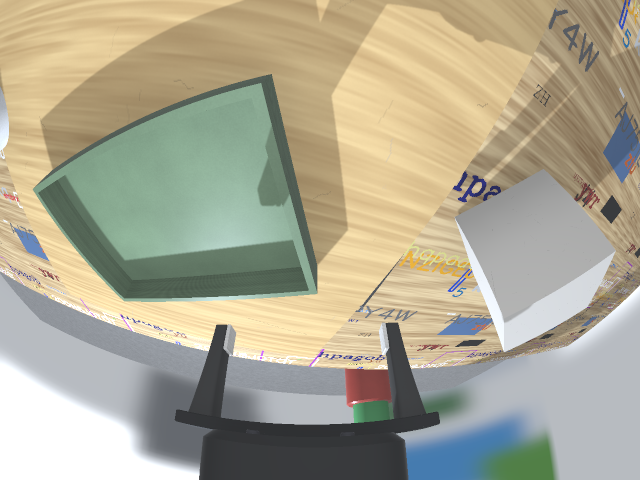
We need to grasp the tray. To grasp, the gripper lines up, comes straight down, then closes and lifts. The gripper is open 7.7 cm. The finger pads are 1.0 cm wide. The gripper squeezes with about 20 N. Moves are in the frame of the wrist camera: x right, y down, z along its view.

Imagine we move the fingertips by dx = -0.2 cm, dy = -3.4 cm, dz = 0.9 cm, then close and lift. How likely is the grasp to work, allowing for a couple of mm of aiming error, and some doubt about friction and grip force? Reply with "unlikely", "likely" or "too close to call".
likely

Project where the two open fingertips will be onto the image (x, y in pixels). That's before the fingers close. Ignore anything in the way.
(232, 264) and (374, 261)
